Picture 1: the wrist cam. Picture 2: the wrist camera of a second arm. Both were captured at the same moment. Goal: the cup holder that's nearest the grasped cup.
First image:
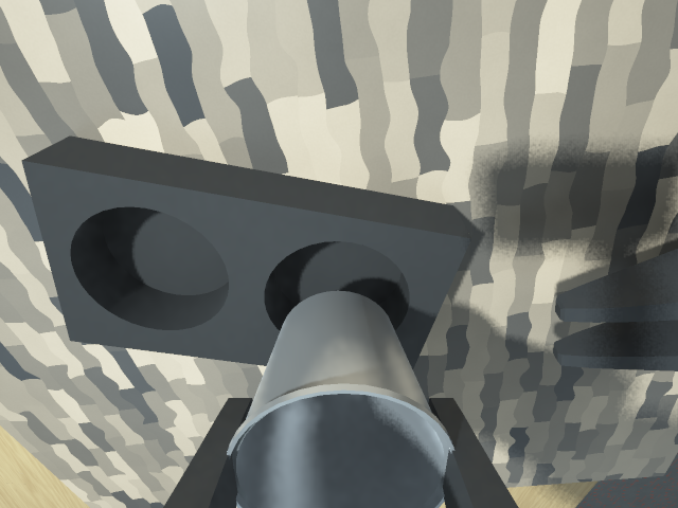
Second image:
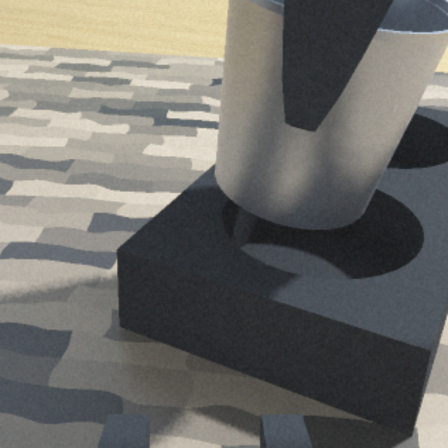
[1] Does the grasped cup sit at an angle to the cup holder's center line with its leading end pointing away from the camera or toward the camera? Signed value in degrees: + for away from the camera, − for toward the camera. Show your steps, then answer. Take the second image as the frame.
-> If it were straight, the grasped cup would be seen about 62° from end-on
It's seen about 60° from end-on
Its back end leans 62 - 60 = 2° toward the camera, so its leading end points away from the camera
Answer: 2
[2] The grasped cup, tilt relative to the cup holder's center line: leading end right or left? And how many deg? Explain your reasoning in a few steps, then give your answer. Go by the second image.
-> Leading end at (290, 183)
10 mm back along its center line: (298, 153)
If it were straight, that would be at (293, 151)
The difference has a component of 5.6 px right
At about 3.67 px/mm, that's 5.6 / 3.67 = 1.5 mm
Its back end leans asin(1.5 / 10) = 9° that way, so its leading end points left
Answer: left, 9°
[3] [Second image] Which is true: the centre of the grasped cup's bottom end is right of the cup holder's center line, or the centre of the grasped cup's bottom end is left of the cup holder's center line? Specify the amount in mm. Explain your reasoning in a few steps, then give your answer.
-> Leading end at (290, 183), cup holder at (321, 220)
Gap along the axis ≈ 10.3 mm
Pushed straight in, it lands at (287, 215)
Its miss has a component of 33.9 px left
Scale that way ≈ 3.53 px/mm
Offset = 33.9 / 3.53 = 9.6 mm
Answer: left, 9.6 mm
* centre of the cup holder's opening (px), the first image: (336, 302)
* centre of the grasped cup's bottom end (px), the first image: (337, 339)
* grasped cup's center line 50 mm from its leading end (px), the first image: (340, 456)
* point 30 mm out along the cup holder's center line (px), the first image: (336, 363)
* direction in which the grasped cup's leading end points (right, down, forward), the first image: [-0.03, -0.42, 0.91]
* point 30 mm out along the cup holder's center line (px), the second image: (332, 123)
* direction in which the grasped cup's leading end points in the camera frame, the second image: [-0.17, 0.85, 0.49]
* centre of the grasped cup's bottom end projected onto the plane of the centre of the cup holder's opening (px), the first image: (337, 320)
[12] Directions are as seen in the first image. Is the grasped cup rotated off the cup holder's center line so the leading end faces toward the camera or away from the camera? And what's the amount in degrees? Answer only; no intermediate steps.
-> away, 9°
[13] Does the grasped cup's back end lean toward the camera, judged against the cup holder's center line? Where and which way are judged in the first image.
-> yes
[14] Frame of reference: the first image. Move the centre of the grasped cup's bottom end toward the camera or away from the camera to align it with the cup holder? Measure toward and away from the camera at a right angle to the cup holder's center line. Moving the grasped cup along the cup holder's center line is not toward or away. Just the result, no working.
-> toward
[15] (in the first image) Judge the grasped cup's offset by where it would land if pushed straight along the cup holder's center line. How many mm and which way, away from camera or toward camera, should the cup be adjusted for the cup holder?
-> 9.6 mm toward the camera.
